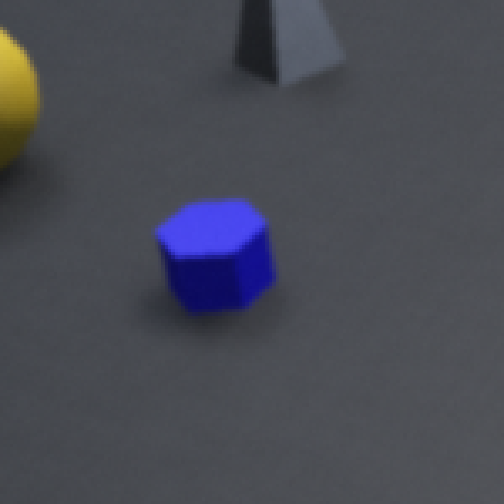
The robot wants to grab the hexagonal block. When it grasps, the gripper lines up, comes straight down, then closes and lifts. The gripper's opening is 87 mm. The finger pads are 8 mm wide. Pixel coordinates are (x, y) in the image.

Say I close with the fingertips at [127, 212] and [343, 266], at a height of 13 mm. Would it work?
Yes
